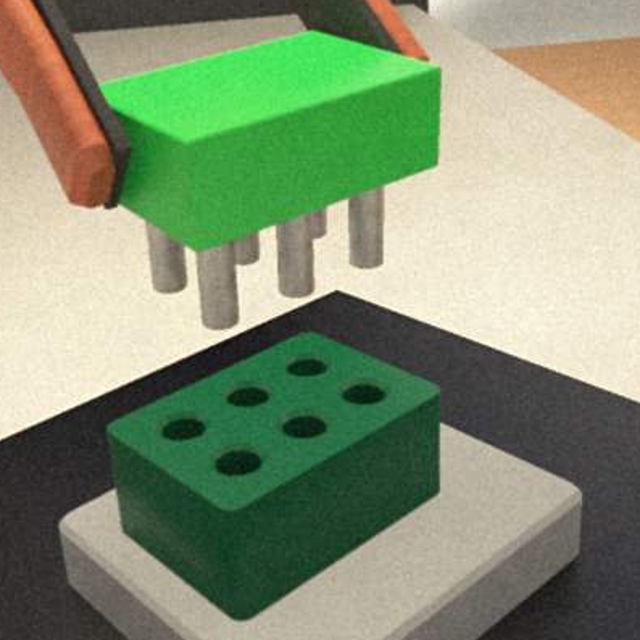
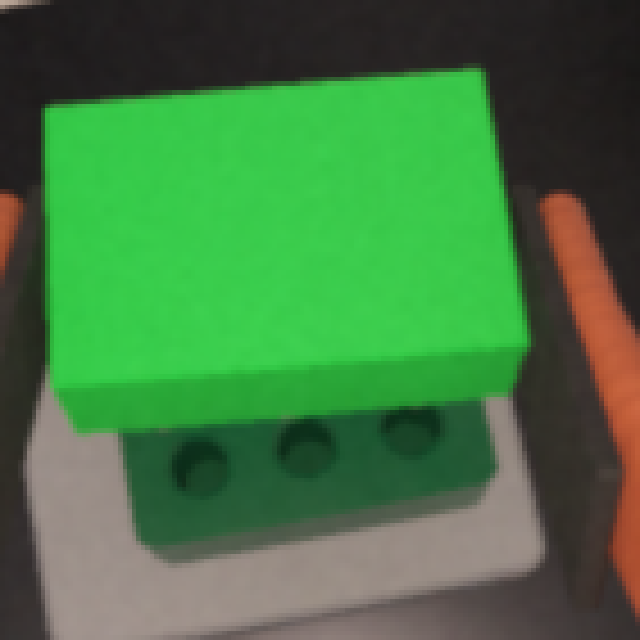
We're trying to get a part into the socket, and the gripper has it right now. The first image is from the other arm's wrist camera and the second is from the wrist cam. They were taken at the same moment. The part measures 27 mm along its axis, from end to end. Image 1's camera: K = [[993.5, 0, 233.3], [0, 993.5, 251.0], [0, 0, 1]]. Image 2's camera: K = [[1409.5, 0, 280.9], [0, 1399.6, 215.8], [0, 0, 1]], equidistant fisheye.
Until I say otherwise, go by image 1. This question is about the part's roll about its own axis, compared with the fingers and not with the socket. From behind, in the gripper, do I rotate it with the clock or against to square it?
with
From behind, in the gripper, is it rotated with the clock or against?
against
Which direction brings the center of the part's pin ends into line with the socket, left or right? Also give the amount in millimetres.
1 mm left
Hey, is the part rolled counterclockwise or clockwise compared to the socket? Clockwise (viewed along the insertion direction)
clockwise
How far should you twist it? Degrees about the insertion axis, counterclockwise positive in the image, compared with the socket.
+5
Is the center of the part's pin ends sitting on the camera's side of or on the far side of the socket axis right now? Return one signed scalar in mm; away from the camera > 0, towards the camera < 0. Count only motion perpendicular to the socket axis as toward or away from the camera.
0
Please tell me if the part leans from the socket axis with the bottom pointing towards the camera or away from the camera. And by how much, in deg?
5° away
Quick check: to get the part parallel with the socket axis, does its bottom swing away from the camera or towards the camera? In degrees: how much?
5° towards
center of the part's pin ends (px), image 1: (269, 273)
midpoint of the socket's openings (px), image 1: (275, 407)
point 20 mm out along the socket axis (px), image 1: (265, 279)
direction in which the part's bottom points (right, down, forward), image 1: [0.06, 0.89, 0.45]
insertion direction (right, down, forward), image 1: [0.08, 0.93, 0.37]
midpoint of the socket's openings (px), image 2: (295, 393)
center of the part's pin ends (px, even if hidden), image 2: (283, 338)
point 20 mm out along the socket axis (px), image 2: (286, 347)
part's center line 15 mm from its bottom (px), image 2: (280, 278)
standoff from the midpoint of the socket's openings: 21 mm
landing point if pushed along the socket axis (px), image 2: (293, 388)
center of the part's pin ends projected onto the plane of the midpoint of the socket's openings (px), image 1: (278, 409)
